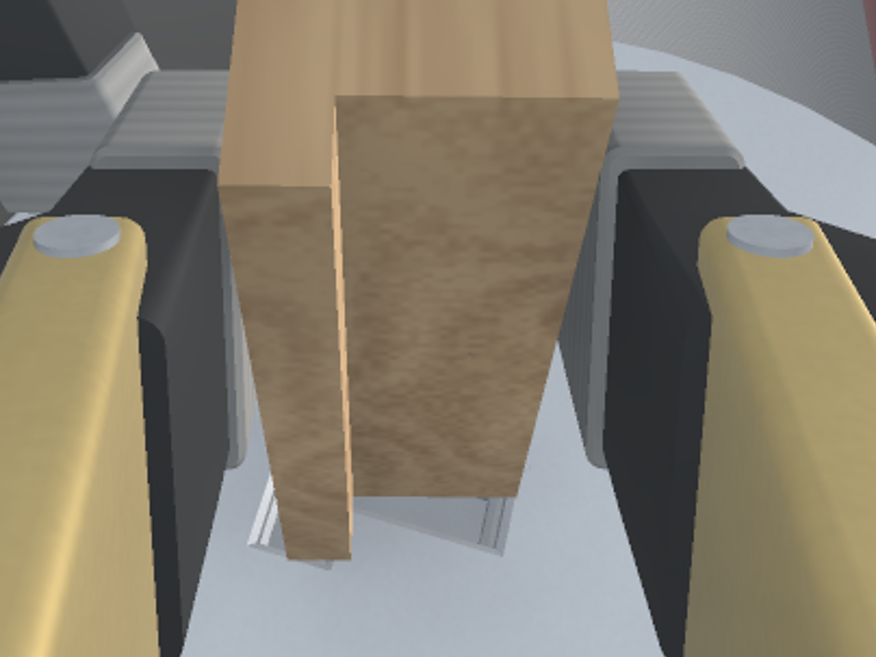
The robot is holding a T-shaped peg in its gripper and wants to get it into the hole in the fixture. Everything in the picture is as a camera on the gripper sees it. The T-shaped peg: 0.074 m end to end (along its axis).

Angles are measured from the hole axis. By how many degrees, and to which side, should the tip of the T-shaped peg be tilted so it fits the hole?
5.6° to the left
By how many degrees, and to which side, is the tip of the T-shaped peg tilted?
5.6° to the right
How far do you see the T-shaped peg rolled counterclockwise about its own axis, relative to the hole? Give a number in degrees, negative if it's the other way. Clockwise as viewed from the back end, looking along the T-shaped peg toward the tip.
14.5
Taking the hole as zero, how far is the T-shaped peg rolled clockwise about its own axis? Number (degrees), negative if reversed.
-14.5
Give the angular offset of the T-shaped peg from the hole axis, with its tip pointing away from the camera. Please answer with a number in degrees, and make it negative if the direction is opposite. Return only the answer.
-0.2
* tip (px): [403, 447]
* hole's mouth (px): [399, 461]
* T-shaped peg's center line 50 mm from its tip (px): [414, 216]
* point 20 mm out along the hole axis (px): [420, 397]
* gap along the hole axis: 4.5 mm
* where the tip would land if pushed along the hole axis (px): [399, 460]
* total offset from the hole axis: 0.2 mm
